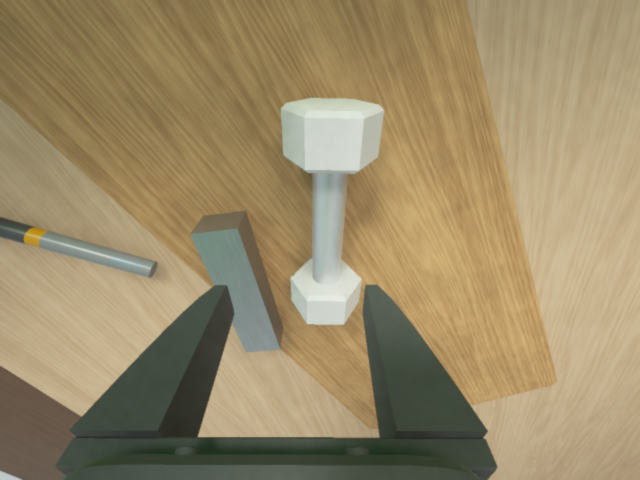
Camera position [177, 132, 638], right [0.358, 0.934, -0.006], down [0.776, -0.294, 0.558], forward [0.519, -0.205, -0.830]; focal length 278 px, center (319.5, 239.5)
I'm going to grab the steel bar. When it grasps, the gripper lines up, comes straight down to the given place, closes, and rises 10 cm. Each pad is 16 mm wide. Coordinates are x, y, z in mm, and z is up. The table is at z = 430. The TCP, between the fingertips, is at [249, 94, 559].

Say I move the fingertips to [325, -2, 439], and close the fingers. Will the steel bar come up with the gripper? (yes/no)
yes

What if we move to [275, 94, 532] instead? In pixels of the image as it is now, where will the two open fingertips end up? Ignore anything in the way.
[270, 294] and [370, 293]

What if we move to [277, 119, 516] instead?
[317, 263] and [412, 263]
